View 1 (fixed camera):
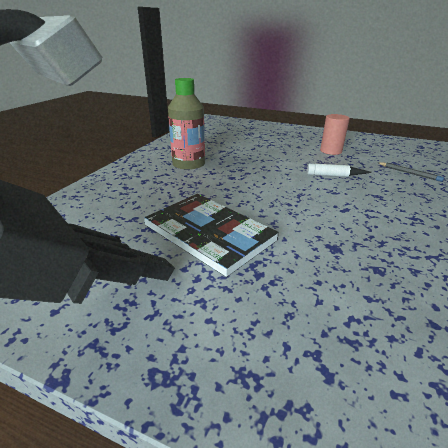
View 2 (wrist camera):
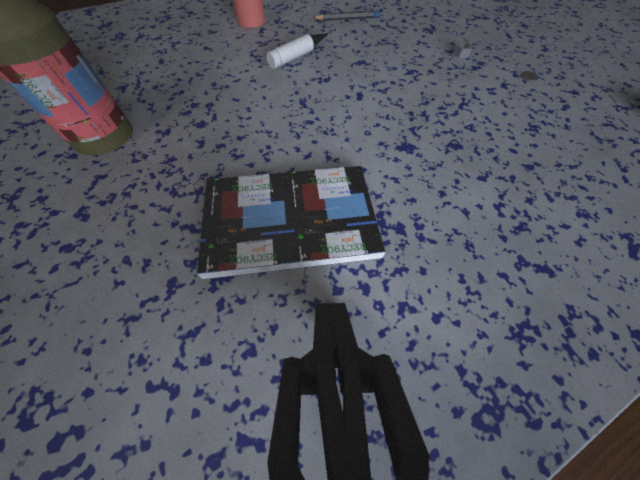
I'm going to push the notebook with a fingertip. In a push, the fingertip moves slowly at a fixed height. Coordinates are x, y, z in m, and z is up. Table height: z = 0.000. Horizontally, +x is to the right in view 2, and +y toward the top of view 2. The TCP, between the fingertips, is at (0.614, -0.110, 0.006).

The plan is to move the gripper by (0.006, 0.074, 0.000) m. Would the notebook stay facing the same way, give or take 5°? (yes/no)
no

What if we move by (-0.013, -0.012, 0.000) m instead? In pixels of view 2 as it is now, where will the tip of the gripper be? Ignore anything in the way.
(309, 331)
